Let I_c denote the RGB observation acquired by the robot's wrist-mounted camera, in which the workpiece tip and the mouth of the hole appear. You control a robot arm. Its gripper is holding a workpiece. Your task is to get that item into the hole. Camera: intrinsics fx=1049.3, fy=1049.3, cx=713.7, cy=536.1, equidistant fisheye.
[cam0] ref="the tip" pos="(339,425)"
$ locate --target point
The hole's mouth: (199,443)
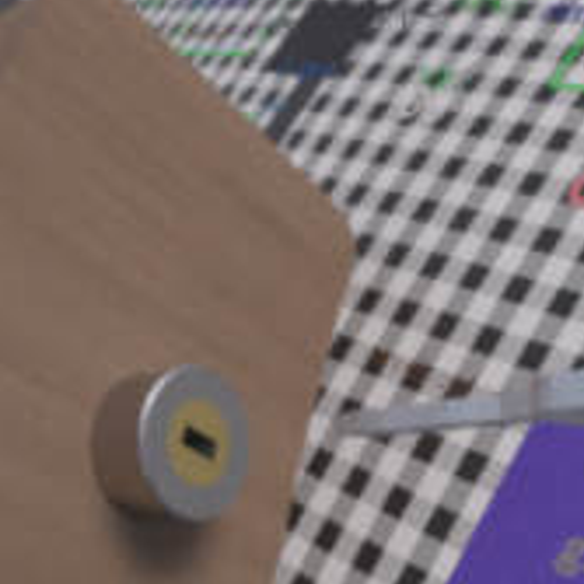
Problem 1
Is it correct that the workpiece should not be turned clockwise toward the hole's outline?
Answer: No
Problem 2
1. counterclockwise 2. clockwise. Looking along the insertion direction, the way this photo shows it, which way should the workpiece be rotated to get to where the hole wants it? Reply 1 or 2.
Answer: 2
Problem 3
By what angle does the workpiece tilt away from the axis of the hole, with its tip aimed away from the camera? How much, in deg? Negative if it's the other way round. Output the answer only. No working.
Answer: -1
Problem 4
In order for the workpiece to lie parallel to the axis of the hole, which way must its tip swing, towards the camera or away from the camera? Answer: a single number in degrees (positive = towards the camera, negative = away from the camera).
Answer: -1
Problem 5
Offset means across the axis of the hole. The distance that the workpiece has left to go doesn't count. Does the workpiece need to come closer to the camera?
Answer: No.
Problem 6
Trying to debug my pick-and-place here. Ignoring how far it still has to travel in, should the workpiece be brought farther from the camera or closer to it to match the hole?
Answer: Farther
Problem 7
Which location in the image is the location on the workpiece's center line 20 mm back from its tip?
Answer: (471,412)
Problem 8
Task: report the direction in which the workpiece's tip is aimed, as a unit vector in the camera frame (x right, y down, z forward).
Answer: [-0.95, 0.03, 0.32]
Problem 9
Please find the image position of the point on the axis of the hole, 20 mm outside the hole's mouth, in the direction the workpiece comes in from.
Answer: (300,434)
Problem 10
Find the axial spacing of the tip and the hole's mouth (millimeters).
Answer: 28
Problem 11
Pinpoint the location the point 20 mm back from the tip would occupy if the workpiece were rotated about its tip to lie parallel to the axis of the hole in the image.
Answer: (470,415)
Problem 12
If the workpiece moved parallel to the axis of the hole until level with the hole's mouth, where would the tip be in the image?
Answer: (193,438)
